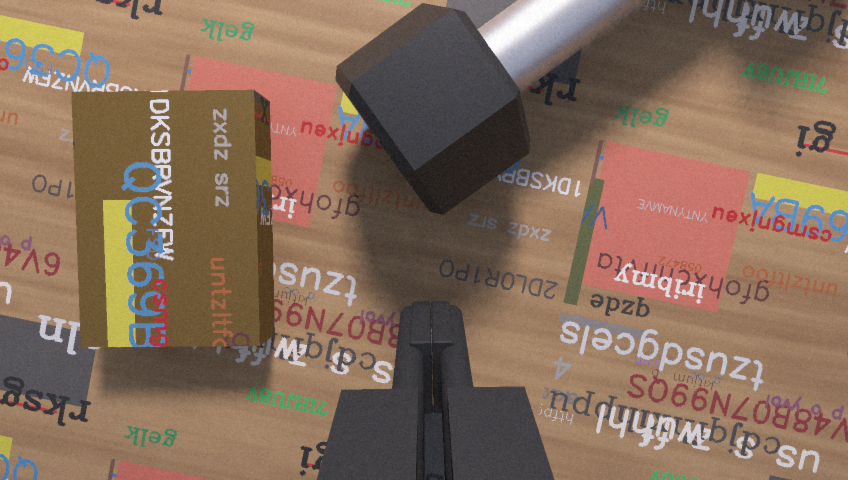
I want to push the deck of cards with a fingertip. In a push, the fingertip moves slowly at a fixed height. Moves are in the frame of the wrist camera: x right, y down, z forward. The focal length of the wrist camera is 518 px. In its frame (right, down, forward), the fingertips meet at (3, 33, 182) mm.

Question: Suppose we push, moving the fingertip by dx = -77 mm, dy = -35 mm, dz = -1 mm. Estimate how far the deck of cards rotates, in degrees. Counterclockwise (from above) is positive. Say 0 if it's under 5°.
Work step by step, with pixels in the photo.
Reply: The push goes from (431, 333) to (212, 232).
In the photo, it goes mostly left.
The center of mass is at (178, 219). Projected to the push's height, it's at (172, 219).
The push's line passes through the center of mass.
Pushing left, through the center of mass, slides it with almost no turn.
Answer: 0

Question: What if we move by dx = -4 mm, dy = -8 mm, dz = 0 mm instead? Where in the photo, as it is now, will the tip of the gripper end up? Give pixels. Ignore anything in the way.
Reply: (419, 311)

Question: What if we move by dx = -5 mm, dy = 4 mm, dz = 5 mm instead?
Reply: (417, 341)

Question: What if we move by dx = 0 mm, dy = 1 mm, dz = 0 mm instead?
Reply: (431, 335)

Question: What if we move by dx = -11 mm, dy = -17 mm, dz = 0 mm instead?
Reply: (401, 284)
